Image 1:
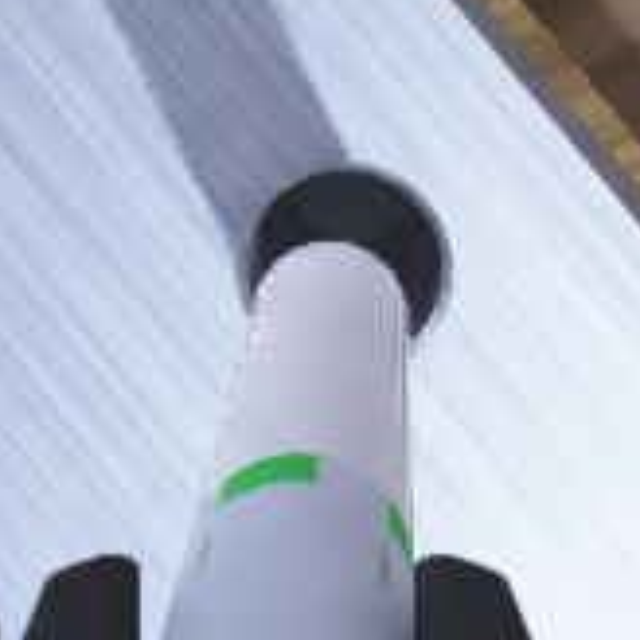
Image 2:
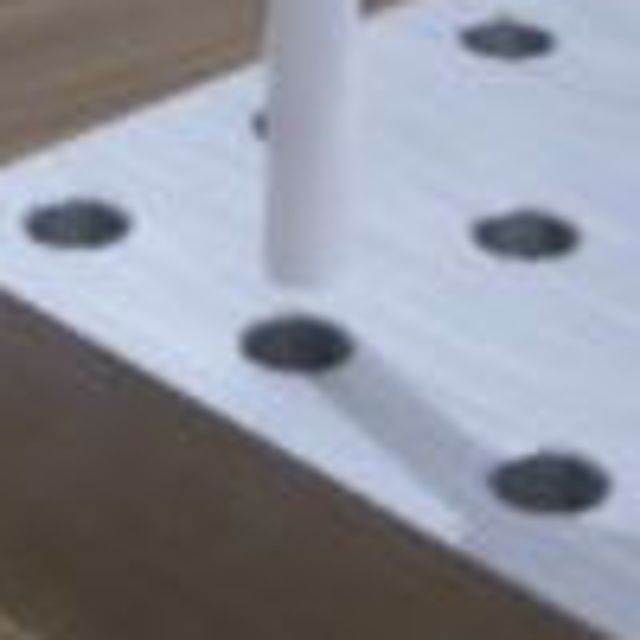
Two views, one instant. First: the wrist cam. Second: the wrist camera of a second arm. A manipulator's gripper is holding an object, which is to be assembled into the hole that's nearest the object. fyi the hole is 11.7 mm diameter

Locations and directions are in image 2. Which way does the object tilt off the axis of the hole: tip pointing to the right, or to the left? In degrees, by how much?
0°
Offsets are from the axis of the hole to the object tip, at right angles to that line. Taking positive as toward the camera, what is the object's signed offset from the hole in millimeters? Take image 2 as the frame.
-1.3 mm
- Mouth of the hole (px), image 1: [344, 270]
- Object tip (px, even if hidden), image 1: [330, 316]
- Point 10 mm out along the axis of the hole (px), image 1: [339, 304]
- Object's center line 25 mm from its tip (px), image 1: [317, 427]
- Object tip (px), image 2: [305, 272]
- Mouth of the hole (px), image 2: [298, 342]
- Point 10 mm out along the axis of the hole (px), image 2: [301, 254]
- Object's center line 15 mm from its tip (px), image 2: [309, 134]
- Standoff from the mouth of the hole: 7.3 mm
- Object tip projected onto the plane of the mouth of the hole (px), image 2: [302, 336]
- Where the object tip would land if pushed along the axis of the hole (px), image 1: [334, 291]
